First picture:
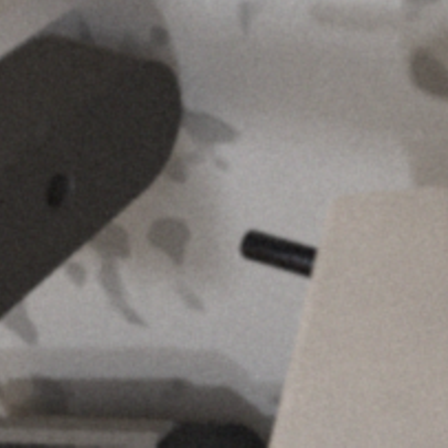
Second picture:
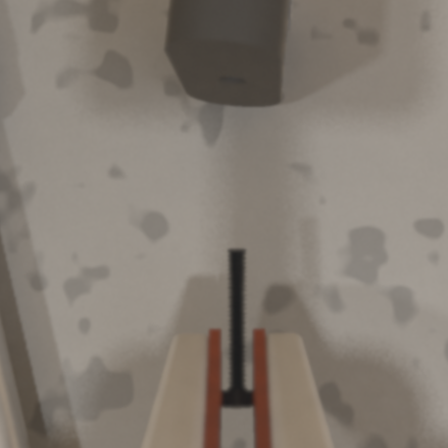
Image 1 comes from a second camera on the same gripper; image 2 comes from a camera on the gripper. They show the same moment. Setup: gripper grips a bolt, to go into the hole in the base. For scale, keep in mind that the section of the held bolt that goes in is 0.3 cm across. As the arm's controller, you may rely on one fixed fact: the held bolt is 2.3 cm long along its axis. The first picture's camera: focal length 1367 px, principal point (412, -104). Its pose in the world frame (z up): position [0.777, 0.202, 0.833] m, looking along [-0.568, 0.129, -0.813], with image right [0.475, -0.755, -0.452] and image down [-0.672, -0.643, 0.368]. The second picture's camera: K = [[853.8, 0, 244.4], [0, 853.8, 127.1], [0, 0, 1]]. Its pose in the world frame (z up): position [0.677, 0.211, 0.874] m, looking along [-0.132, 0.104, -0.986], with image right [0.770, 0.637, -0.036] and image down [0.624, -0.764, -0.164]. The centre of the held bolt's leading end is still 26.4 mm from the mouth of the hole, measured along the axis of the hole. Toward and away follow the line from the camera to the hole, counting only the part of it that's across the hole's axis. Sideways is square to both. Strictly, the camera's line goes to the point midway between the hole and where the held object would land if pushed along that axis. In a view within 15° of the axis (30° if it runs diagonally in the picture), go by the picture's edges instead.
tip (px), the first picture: (248, 243)
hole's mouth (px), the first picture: (60, 191)
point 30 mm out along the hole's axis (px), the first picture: (296, 265)
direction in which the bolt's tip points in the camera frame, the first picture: [-0.84, -0.09, 0.54]
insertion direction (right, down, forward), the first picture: [-0.89, -0.15, 0.43]
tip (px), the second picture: (236, 249)
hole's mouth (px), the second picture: (232, 80)
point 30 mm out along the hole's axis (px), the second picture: (213, 271)
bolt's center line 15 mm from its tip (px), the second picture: (237, 352)
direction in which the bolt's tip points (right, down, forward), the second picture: [-0.01, -0.97, 0.25]
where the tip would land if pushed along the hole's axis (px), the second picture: (253, 78)
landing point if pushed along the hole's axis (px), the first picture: (38, 178)

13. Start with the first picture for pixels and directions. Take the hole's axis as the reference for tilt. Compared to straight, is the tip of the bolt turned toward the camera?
No

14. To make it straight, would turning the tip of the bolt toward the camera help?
Yes

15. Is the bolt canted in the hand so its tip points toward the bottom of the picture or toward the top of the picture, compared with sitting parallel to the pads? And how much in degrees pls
0 deg

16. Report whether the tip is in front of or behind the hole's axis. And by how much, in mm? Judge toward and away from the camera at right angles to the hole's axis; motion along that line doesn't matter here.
4.4 mm in front

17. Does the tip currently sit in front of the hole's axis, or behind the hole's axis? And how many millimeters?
4.4 mm in front
